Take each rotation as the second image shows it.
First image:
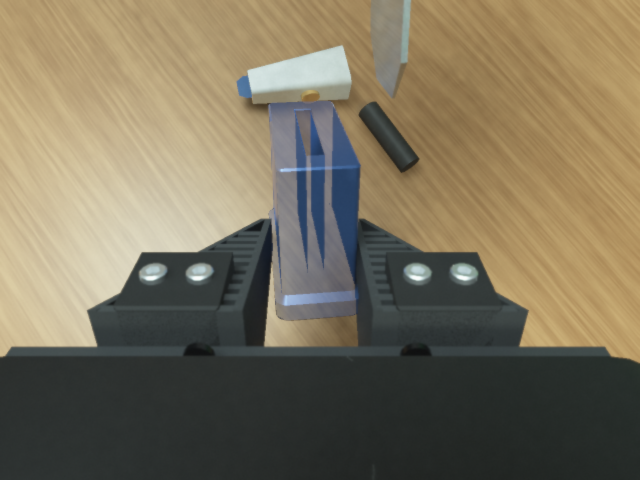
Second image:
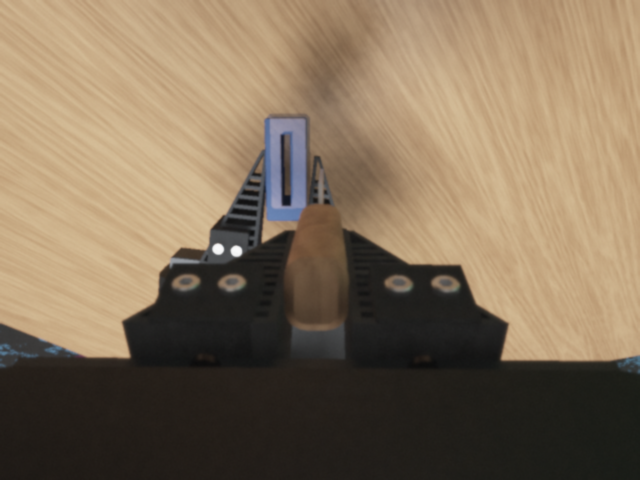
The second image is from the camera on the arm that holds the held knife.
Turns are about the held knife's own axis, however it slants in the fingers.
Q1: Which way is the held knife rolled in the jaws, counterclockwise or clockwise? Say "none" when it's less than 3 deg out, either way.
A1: none
